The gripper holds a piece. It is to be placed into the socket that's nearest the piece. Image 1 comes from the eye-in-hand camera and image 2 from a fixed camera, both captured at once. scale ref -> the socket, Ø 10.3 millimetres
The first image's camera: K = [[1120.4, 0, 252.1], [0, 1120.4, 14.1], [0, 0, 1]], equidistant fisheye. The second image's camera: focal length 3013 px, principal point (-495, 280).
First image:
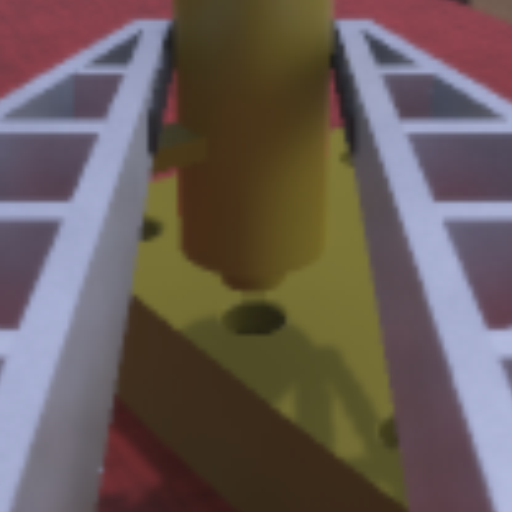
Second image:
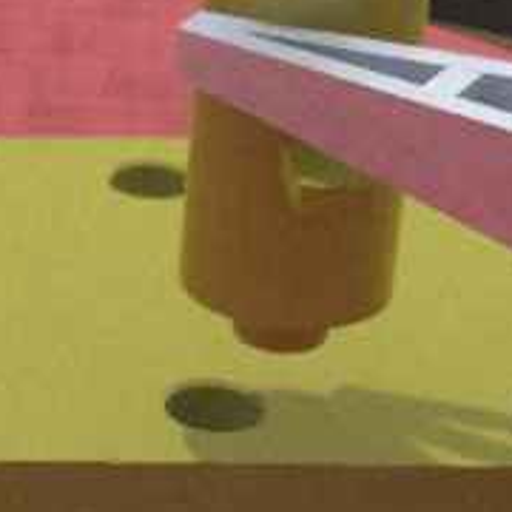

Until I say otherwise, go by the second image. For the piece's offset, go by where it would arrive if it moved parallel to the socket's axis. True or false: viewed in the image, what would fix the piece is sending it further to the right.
False
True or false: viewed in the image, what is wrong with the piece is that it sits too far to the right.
True
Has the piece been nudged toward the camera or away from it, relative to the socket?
Toward it
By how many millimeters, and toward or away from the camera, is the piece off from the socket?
2.9 mm toward the camera.
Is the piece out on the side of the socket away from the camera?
No
